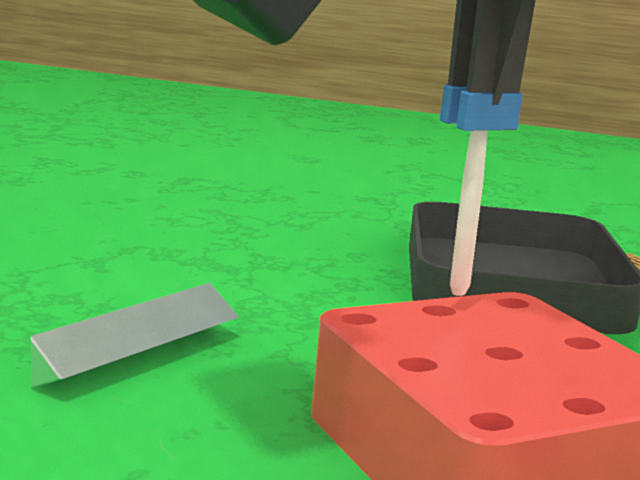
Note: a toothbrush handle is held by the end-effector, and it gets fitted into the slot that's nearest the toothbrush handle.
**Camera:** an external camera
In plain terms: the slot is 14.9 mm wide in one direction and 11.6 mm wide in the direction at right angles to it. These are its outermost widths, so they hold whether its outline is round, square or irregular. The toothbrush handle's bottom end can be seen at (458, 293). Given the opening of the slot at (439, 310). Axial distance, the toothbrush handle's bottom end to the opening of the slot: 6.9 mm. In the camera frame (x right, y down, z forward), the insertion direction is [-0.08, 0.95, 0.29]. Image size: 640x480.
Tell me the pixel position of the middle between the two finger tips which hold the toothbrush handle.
(478, 125)

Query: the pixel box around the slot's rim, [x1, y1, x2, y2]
[421, 305, 456, 316]

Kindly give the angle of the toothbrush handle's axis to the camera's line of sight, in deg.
73

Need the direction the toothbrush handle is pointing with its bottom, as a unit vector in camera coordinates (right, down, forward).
[-0.08, 0.96, 0.25]

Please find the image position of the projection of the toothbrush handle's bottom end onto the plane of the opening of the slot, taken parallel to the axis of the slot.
(456, 309)

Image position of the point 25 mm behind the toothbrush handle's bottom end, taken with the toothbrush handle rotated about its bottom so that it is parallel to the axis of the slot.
(466, 236)

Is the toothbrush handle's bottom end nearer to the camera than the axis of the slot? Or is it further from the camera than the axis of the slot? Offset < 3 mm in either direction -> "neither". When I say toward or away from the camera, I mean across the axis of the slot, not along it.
Further

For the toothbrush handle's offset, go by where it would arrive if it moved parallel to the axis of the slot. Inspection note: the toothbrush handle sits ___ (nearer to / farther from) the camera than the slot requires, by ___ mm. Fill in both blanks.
Farther from, 5.0 mm

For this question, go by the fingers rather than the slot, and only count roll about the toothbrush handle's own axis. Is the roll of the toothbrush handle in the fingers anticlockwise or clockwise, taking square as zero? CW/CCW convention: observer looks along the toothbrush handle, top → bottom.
Anticlockwise

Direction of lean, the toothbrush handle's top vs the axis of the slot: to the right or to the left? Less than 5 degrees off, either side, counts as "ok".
ok

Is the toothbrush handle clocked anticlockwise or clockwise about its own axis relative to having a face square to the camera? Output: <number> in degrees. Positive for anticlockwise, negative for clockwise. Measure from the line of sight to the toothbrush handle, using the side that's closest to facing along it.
-26

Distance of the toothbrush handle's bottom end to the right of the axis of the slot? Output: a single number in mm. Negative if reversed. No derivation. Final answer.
7.2

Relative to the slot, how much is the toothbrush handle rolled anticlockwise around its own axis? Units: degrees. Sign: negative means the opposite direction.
28

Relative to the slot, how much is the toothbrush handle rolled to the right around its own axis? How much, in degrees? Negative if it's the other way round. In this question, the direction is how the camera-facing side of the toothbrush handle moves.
28
